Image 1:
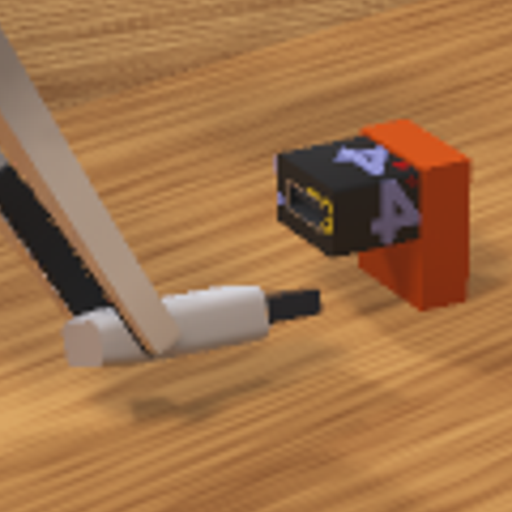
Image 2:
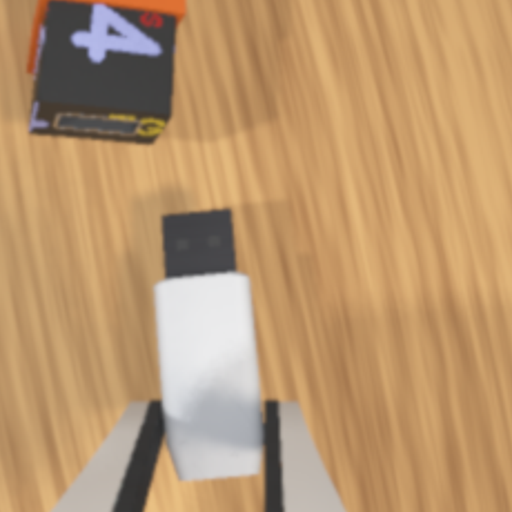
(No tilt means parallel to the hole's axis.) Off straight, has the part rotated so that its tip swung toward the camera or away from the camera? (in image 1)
Away from the camera
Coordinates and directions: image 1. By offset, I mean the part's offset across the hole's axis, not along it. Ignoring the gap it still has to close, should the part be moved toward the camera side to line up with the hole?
No
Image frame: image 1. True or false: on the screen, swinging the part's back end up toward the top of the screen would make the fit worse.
True
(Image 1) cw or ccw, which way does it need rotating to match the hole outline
cw
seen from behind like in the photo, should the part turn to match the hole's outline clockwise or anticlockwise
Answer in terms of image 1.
clockwise
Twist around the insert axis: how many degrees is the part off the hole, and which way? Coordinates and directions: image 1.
21.6°, counterclockwise
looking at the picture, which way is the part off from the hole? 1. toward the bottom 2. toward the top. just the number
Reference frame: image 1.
1
